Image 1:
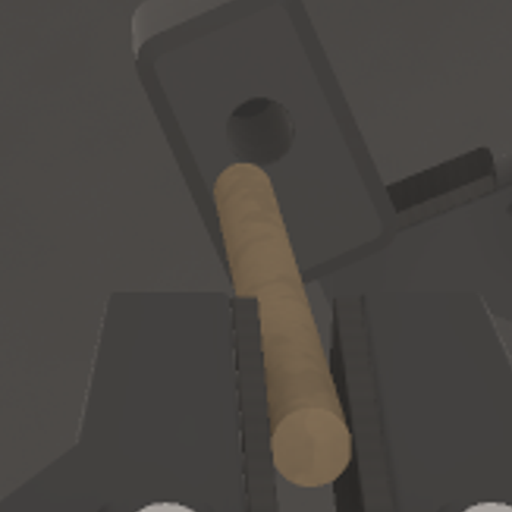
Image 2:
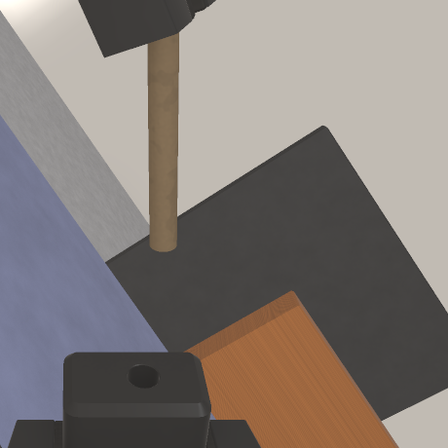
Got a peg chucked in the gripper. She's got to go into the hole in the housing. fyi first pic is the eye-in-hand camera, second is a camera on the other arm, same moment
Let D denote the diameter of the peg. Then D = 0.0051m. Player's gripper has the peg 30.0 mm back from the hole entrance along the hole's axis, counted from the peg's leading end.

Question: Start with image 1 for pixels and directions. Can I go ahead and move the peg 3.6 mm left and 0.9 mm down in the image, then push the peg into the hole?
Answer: No. That move goes the wrong way. Tilt the peg's back end 3.9° up in the image, pivoting on its leading end. Shift the peg 3.6 mm right and 0.9 mm down in the image. Then slide it straight in.
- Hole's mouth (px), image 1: [260, 132]
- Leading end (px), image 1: [243, 191]
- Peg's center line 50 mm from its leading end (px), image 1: [304, 422]
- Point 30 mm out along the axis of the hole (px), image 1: [284, 201]
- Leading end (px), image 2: [163, 244]
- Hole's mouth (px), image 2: [143, 375]
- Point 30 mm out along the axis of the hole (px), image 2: [152, 253]
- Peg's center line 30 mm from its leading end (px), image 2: [163, 90]
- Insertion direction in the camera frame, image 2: [-0.01, 0.87, 0.49]
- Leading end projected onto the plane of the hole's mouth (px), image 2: [153, 365]
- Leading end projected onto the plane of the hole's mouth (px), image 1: [224, 123]
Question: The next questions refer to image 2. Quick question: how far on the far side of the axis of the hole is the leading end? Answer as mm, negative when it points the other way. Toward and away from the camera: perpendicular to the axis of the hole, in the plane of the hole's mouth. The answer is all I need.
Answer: 3.3
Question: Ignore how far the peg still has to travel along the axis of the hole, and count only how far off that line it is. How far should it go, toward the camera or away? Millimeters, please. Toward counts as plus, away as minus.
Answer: +3.3 mm
